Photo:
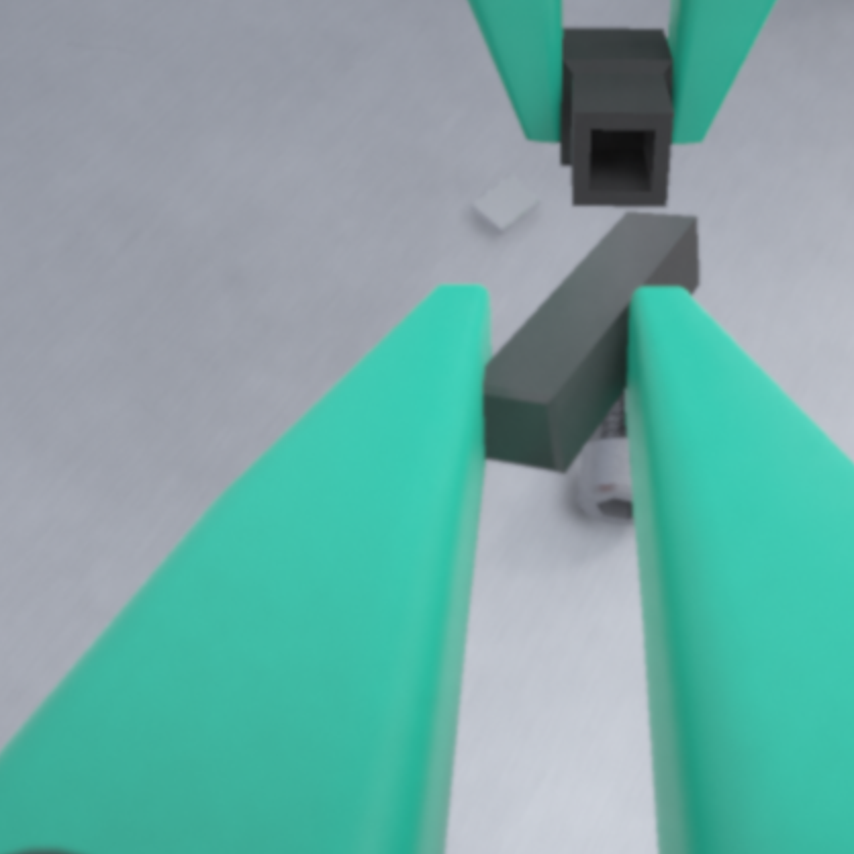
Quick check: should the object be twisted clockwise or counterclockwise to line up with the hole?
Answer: clockwise
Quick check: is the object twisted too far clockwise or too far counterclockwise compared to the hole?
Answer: counterclockwise
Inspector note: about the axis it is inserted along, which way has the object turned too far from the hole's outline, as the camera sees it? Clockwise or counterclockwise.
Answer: counterclockwise
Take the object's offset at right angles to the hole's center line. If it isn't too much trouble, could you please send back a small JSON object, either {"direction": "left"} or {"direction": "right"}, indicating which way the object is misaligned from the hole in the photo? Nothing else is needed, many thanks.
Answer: {"direction": "right"}
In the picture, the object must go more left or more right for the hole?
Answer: More left
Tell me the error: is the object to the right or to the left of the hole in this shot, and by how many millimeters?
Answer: To the right, 3.4 millimeters
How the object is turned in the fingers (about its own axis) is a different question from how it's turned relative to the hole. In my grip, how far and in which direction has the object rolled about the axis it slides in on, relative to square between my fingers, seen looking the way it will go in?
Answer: 8° counterclockwise
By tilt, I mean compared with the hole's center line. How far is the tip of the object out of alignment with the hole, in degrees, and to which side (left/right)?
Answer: 24 degrees, right
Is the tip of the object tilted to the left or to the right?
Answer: The tip is tilted to the right.
